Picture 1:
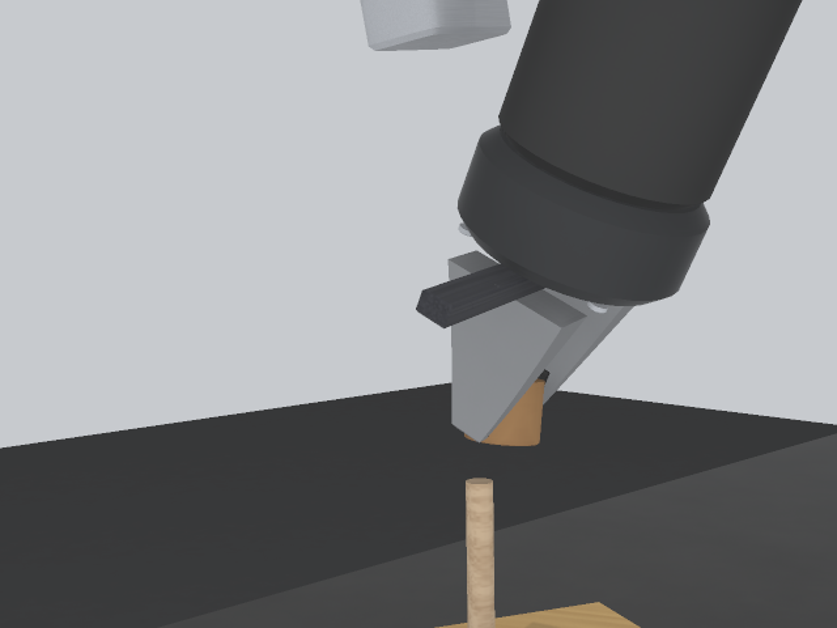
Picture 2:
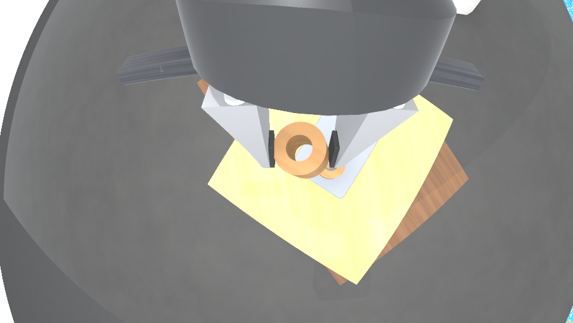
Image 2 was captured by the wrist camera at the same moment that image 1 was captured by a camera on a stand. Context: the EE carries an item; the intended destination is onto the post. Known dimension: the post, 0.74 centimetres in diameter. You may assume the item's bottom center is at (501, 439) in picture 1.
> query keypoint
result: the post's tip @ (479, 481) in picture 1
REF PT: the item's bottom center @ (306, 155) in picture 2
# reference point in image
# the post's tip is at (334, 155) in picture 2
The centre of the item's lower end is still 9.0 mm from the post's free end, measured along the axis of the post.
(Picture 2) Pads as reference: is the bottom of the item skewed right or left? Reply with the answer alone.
Right
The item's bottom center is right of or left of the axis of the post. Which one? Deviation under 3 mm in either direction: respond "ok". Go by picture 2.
Left
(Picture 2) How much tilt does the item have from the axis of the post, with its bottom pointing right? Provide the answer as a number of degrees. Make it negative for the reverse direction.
5
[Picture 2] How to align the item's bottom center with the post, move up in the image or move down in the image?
Up
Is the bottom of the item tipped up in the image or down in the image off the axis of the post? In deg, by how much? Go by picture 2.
3° down
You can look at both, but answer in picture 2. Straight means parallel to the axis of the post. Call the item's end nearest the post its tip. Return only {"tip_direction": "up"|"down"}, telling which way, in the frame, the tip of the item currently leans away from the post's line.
{"tip_direction": "down"}
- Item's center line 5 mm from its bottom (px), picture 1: (503, 422)
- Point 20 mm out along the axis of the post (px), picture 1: (478, 407)
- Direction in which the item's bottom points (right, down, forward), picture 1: [-0.08, 1.00, 0.03]
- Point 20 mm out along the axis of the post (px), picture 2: (337, 149)
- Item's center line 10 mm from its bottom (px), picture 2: (302, 151)
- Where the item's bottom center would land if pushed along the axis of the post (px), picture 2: (307, 157)
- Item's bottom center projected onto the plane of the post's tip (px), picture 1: (502, 471)
